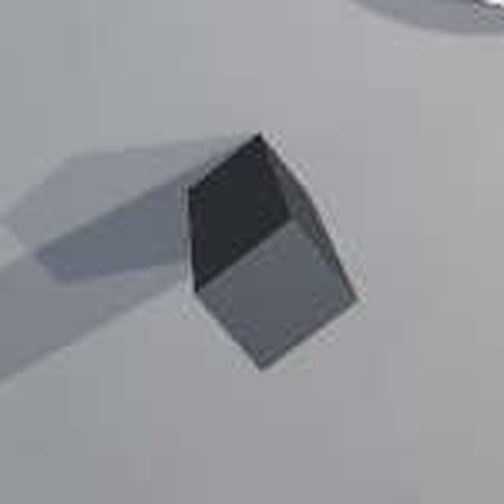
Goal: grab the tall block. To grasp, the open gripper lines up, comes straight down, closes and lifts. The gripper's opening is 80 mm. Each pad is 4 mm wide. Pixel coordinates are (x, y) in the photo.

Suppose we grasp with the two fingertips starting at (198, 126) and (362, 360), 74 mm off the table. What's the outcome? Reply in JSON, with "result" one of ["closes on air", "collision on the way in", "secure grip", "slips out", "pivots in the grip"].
{"result": "secure grip"}
